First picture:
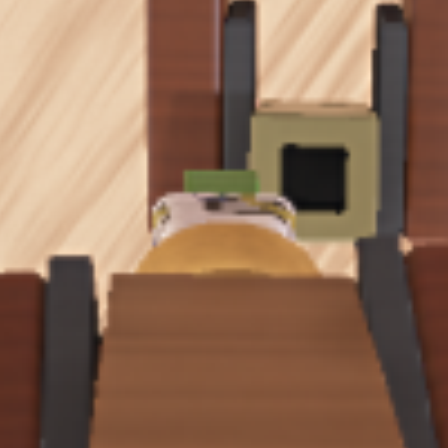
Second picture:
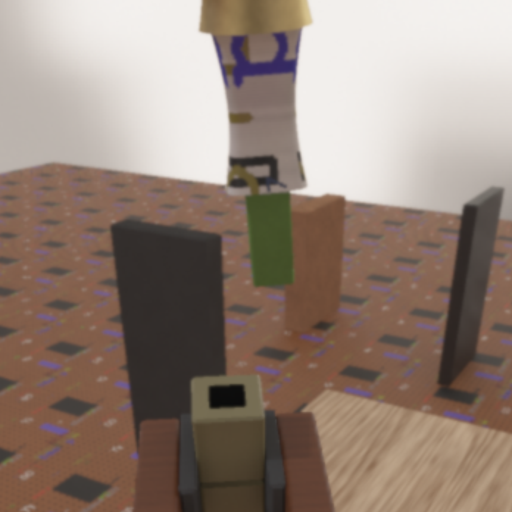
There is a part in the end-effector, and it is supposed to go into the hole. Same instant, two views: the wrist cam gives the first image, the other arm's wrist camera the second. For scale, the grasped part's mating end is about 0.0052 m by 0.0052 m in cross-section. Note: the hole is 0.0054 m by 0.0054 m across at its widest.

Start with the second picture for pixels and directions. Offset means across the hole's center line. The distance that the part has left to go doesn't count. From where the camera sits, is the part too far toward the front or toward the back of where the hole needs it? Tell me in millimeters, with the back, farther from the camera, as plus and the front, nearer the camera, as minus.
+0.8 mm
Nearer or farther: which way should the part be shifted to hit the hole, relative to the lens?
Nearer
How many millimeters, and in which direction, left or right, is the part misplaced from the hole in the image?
6.7 mm, right
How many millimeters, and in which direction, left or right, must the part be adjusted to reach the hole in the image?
6.7 mm, left
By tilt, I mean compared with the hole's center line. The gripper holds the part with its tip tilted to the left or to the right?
The tip is tilted to the right.
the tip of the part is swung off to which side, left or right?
right
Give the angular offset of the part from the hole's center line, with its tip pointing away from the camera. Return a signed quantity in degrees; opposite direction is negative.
-6.8
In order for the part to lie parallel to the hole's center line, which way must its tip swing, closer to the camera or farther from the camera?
Farther
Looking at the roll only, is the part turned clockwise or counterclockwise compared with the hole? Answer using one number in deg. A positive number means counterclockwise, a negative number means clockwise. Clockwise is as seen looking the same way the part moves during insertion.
0.0
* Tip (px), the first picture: [221, 205]
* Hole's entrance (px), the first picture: [313, 179]
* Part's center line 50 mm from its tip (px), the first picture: [237, 416]
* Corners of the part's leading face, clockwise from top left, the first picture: [184, 168], [257, 169], [256, 241], [184, 239]
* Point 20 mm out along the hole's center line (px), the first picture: [315, 201]
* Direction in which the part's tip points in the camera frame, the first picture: [-0.11, -0.36, 0.93]
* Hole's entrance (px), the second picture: [227, 396]
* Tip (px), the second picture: [272, 277]
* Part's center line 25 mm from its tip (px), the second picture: [257, 48]
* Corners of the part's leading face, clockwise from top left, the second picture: [251, 271], [290, 267], [294, 284], [253, 288]
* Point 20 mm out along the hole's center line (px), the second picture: [219, 270]
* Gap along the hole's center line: 18.4 mm
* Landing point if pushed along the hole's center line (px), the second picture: [272, 391]
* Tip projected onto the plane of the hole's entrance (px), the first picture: [229, 183]
